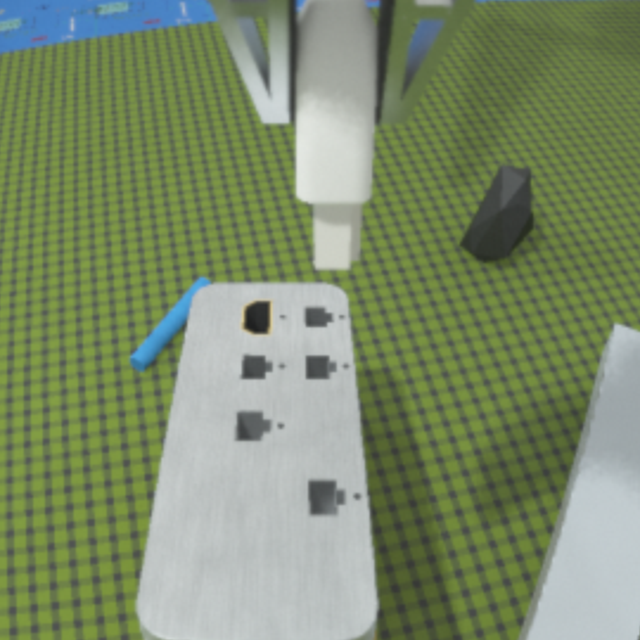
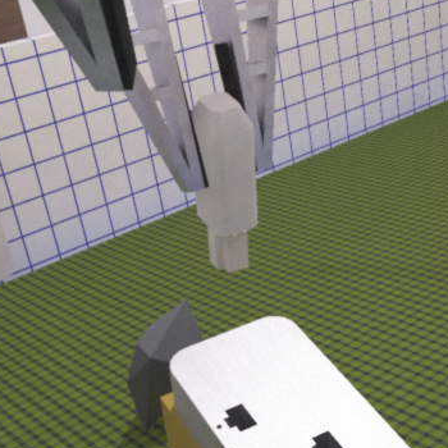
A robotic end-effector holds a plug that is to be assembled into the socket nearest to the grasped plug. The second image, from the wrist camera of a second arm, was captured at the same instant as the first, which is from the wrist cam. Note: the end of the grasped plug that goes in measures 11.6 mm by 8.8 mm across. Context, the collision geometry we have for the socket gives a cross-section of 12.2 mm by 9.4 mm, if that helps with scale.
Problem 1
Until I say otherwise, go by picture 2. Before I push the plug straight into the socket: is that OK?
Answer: Yes. It's lined up and straight, so guide it straight in.
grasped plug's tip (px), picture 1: (330, 255)
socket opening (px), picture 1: (323, 497)
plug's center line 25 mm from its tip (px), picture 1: (333, 137)
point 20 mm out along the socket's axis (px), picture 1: (325, 438)
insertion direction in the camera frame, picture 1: [0.00, 0.84, 0.54]
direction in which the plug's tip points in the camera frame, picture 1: [0.00, 0.84, 0.54]
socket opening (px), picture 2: (241, 417)
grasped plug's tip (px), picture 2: (230, 260)
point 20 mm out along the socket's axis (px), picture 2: (238, 376)
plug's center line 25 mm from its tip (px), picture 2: (225, 190)
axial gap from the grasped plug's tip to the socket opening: 6.89 cm
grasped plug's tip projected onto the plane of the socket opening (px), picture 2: (240, 417)
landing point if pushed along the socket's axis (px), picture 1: (323, 497)
